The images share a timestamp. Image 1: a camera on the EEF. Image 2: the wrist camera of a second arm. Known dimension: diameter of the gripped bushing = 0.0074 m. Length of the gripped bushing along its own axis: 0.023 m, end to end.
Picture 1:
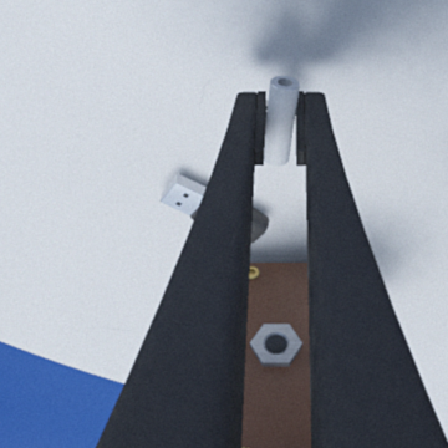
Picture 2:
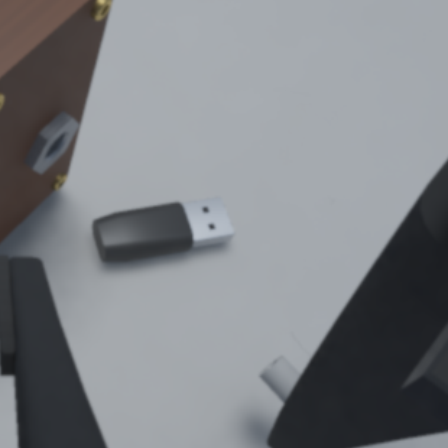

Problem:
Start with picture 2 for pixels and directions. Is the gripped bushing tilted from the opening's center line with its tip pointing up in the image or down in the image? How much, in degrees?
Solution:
9° up

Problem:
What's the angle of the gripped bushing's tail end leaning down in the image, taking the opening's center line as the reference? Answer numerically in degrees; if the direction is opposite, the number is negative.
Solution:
9

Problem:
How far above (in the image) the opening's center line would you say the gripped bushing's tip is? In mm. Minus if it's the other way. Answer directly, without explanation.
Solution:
-9.7

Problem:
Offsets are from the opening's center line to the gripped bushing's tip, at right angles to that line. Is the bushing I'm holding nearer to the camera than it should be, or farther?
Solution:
It's farther than it should be.

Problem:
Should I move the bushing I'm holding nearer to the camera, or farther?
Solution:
I should move it nearer.

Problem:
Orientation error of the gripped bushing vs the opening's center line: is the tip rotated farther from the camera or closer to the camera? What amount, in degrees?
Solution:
4° closer
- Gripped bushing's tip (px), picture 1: (275, 157)
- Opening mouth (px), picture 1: (276, 343)
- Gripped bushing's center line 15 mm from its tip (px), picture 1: (281, 110)
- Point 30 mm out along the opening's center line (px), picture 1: (274, 296)
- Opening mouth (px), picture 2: (56, 146)
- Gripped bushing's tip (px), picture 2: (270, 365)
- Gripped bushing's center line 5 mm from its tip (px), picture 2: (285, 382)
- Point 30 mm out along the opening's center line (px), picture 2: (156, 223)
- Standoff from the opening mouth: 69.2 mm
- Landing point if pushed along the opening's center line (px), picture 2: (45, 188)
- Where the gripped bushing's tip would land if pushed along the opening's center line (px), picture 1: (278, 296)

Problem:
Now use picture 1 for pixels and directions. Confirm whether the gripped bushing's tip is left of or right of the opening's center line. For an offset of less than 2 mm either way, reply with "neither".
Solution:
neither

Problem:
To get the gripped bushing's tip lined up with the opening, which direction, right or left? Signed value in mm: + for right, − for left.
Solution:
-1.5
